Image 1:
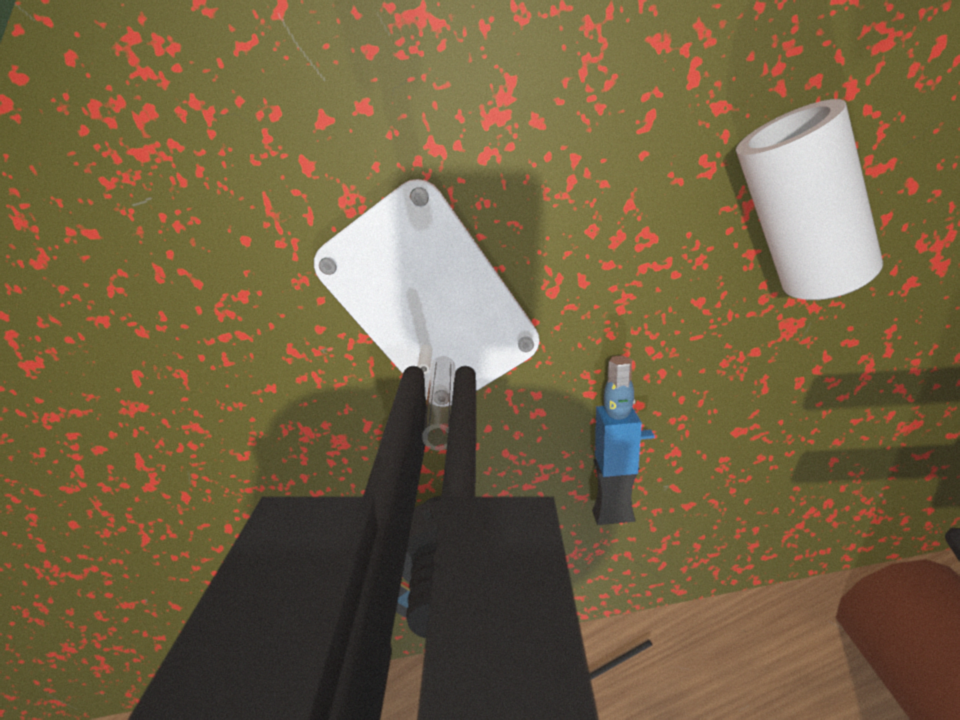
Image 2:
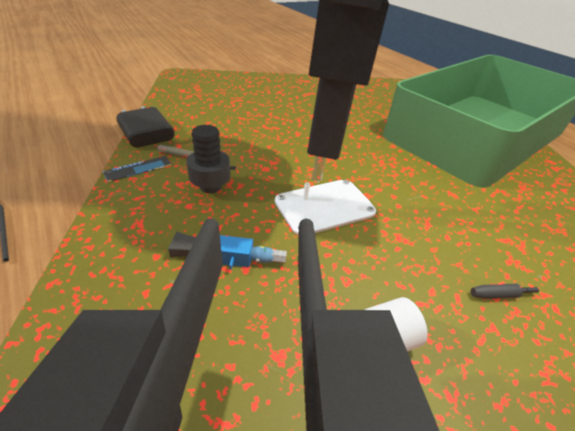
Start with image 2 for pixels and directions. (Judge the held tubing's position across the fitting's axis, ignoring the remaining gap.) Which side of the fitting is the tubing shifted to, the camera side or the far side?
The camera side, 7.0 mm.
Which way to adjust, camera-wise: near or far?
Far.
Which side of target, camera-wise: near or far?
Near.
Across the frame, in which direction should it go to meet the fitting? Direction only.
left
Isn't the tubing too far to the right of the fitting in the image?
Yes
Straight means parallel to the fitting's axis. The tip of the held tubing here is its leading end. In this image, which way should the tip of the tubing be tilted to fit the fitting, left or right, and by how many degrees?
Right, 2 degrees
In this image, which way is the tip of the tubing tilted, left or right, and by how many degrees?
Left, 2 degrees
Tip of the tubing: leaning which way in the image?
Left
